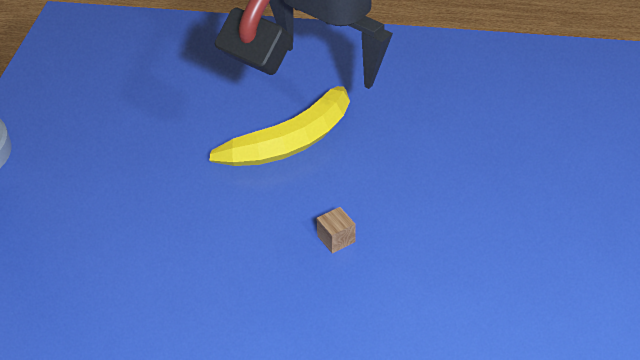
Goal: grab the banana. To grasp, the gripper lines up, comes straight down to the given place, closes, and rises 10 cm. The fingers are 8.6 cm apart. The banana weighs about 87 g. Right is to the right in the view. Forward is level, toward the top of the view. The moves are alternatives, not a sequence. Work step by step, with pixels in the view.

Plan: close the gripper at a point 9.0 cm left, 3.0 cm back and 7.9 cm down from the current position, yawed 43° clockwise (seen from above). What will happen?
Open fingertips: (230, 126) and (237, 188)
Their height above the table: 0.7 cm
Way in: clear.
The fingers overlap it by 1.6 cm from their tips.
Width at the pads: 2.6 cm
Once gripped, the pads press on it about 5° from head-on.
Weight: about 87 g
Center of mass: (294, 130), 6.3 cm horizontally from the middle of where it's gripped
The pads can hold that.
Answer: It's held firmly, and lifts cleanly.

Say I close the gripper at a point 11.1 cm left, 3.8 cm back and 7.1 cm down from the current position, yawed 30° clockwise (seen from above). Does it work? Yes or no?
Open fingertips: (197, 127) and (222, 186)
Their height above the table: 1.6 cm
Way in: clear.
Between the pads: nothing. They close 0.6 cm short of it.
Answer: No

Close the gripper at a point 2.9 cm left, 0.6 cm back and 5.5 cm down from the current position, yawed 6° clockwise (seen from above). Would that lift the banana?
Open fingertips: (266, 98) and (330, 139)
Their height above the table: 3.1 cm
Way in: clear.
Between the pads: nothing. They close 0.2 cm short of it.
Answer: No
